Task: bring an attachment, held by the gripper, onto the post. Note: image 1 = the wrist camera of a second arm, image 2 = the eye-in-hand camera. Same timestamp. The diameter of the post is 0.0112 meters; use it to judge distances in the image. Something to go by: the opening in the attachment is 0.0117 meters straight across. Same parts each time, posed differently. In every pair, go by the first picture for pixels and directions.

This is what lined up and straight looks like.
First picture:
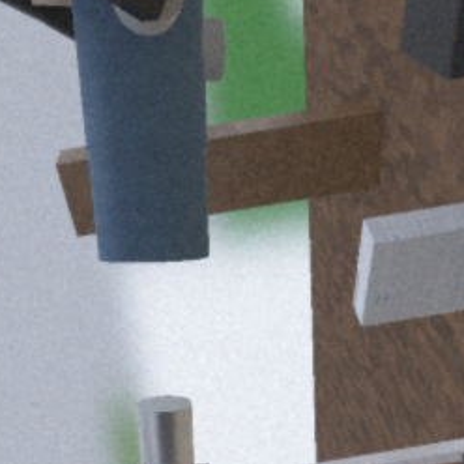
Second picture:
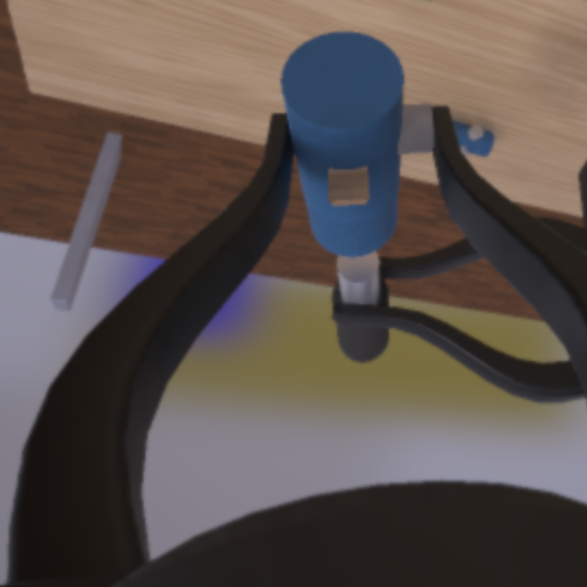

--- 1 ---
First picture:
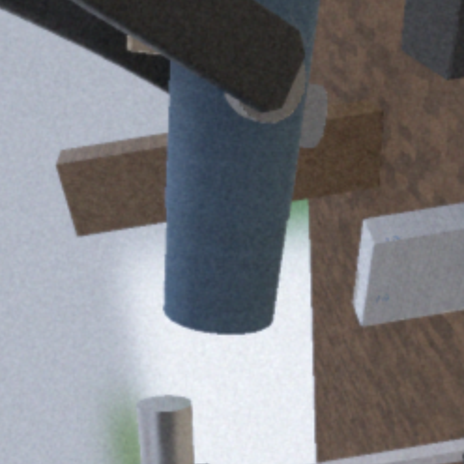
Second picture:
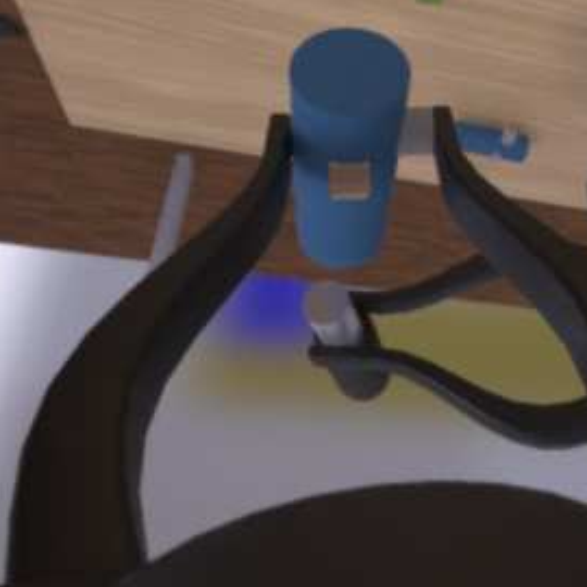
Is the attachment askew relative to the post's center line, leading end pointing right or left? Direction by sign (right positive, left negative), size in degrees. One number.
-5.9
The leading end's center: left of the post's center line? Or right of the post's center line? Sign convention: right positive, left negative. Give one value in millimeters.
11.2
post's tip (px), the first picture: [164, 403]

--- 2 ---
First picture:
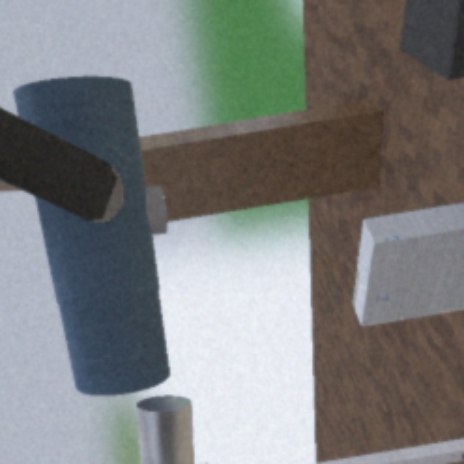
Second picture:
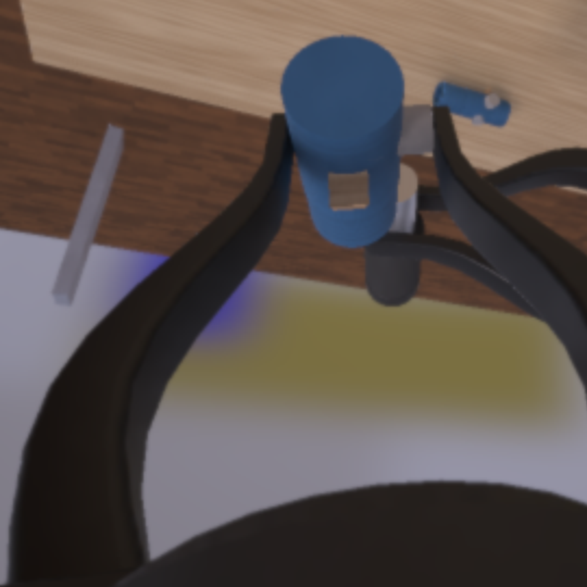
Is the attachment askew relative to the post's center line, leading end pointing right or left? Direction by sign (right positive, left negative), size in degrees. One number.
4.3
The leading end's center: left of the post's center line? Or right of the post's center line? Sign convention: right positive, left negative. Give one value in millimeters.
-8.0
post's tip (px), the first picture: [164, 403]

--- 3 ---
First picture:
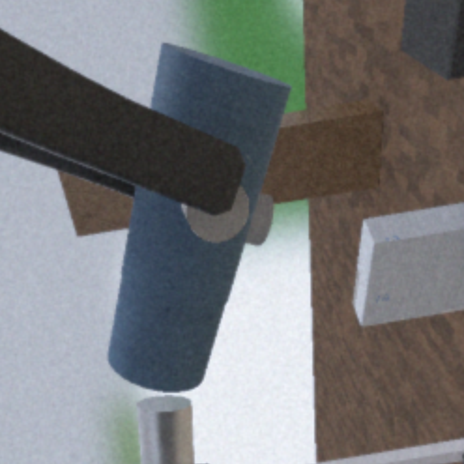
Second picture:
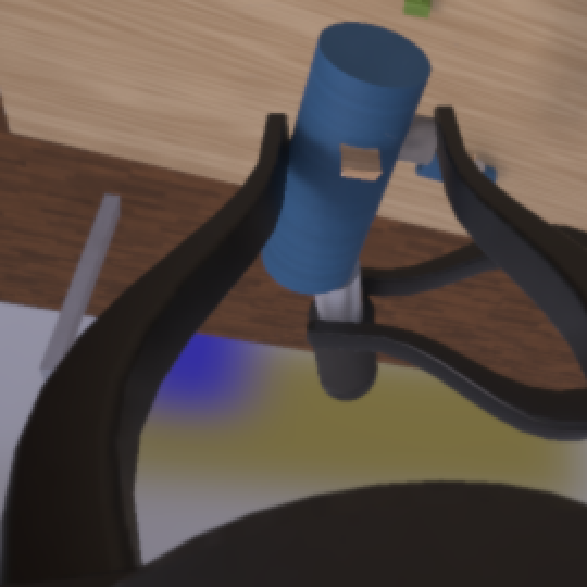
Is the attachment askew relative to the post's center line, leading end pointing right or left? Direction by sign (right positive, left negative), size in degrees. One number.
-15.2
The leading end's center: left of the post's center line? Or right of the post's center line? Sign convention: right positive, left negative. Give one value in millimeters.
-1.1
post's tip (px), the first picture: [164, 403]

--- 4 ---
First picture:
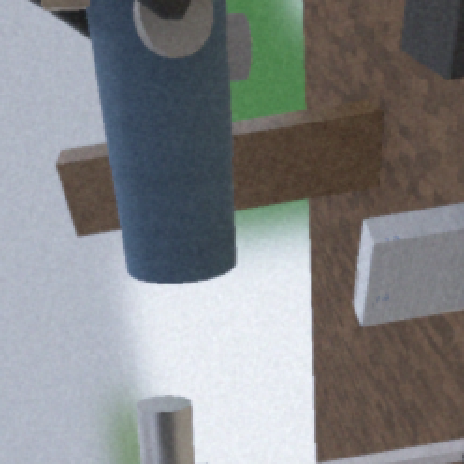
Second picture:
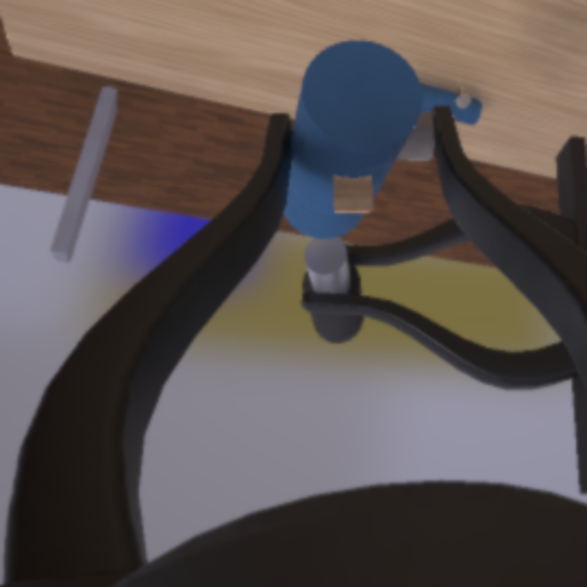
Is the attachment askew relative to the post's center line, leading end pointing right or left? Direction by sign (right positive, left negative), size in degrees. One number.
3.0
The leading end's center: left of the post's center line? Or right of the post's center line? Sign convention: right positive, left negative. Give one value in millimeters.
5.0
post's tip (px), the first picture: [164, 403]
